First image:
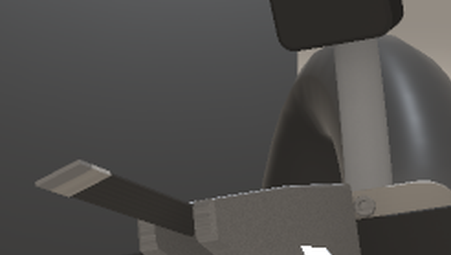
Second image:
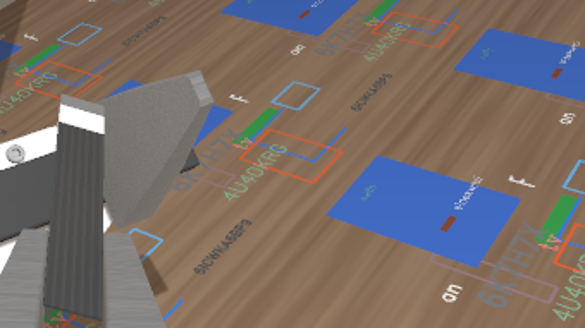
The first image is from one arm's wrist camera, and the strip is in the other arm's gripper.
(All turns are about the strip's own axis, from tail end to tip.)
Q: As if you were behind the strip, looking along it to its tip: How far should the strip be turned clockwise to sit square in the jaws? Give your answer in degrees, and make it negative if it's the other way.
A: -15
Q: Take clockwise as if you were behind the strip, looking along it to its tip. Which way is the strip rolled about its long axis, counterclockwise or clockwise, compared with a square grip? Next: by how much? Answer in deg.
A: 15° clockwise
